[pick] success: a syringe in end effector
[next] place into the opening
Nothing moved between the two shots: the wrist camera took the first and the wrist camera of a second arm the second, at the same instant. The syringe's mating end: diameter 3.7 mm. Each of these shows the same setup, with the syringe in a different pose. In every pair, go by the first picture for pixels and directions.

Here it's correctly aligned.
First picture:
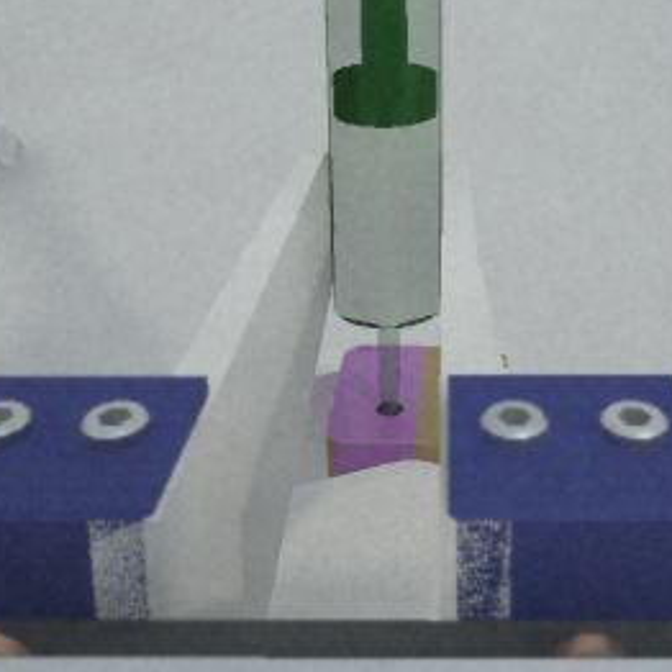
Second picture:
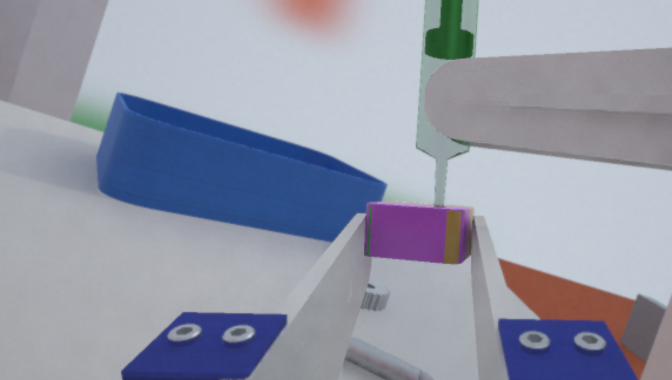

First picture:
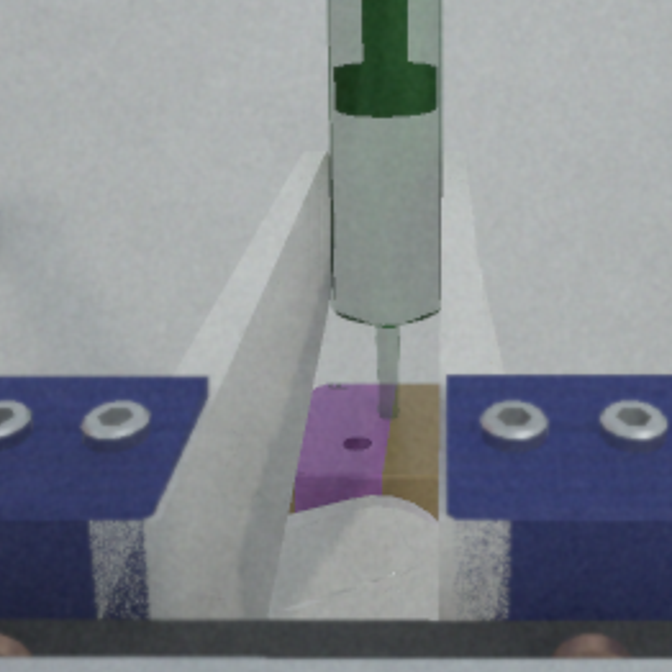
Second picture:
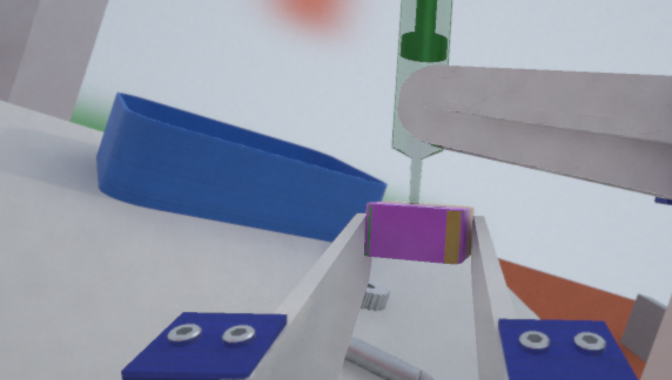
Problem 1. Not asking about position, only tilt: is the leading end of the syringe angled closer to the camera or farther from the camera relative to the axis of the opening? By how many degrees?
0 degrees

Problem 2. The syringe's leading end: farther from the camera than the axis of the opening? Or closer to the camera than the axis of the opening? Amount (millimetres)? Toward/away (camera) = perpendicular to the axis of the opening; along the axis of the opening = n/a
Farther, 8.6 mm

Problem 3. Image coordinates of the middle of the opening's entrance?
[357, 443]

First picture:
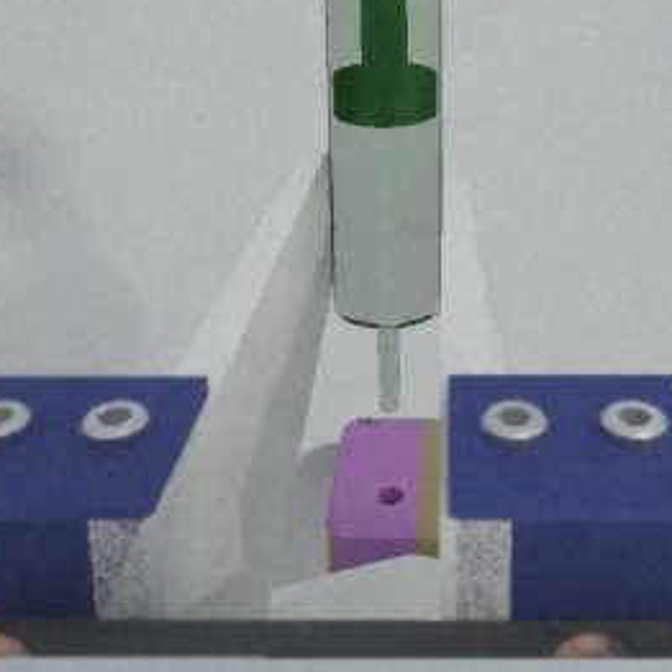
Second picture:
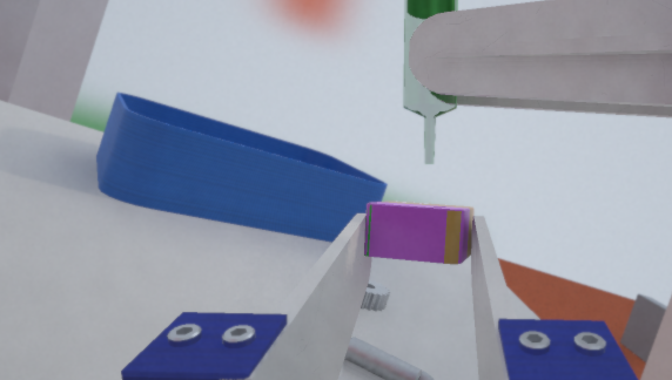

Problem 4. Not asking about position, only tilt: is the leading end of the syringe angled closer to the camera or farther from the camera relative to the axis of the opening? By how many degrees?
Closer, 3 degrees

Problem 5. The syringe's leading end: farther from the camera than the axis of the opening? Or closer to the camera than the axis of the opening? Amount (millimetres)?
Farther, 3.9 mm

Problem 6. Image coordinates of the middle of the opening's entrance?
[390, 496]

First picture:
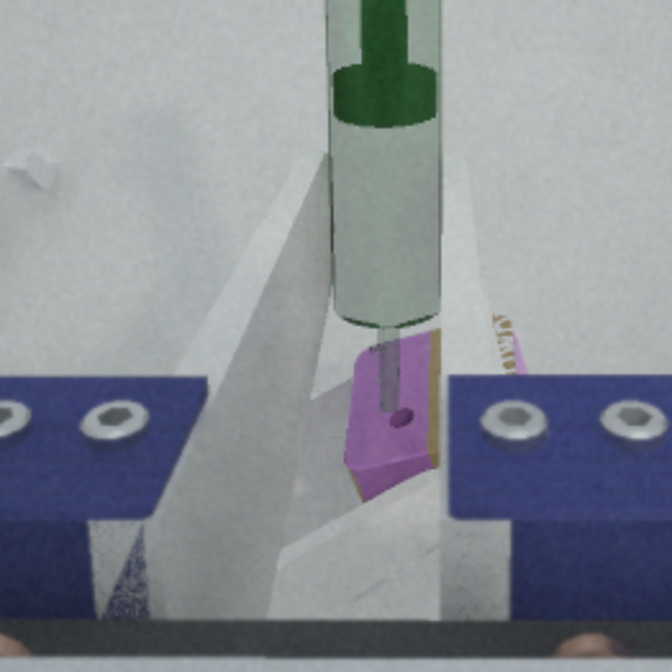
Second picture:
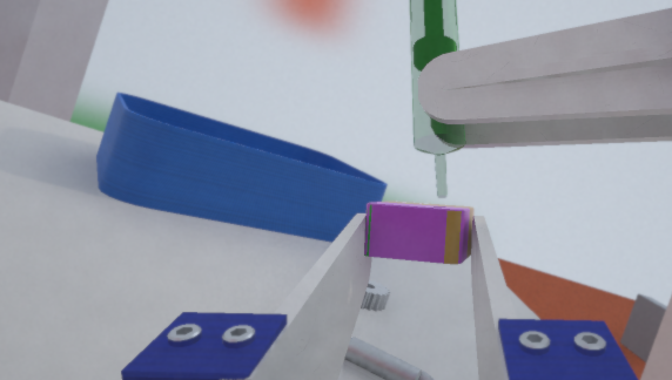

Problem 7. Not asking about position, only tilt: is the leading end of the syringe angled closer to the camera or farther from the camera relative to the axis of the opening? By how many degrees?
Closer, 5 degrees

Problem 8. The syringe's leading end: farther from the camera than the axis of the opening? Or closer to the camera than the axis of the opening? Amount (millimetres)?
Closer, 0.7 mm

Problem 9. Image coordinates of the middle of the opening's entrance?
[401, 417]

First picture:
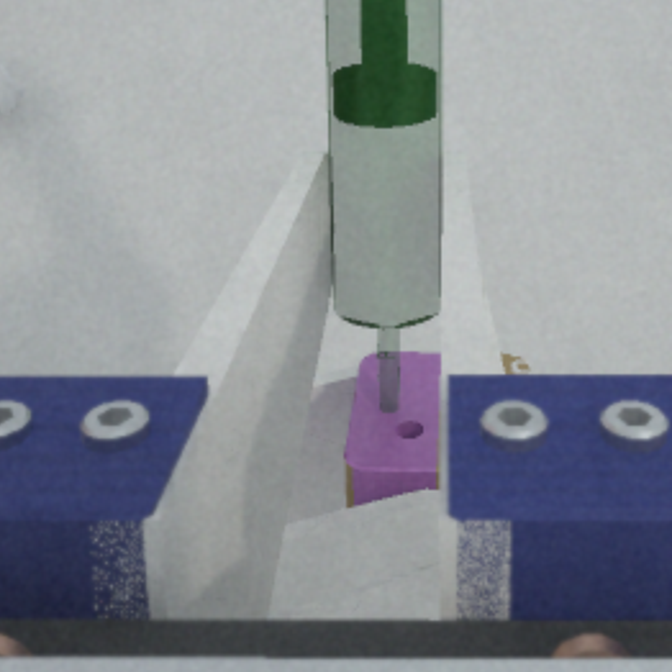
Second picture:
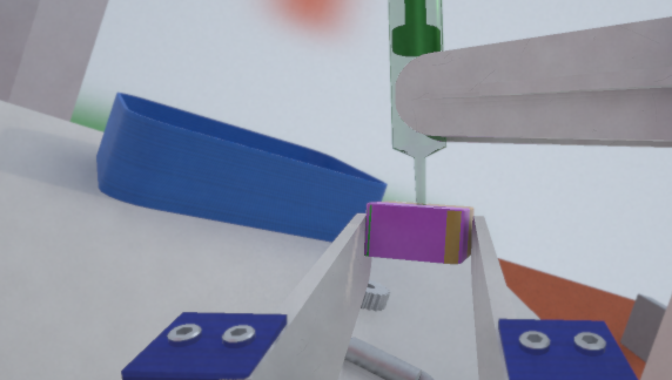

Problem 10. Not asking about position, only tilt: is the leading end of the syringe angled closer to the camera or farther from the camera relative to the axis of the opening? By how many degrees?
Closer, 5 degrees

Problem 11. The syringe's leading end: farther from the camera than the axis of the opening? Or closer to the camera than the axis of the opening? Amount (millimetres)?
Farther, 5.1 mm

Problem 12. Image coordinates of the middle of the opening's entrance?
[409, 429]
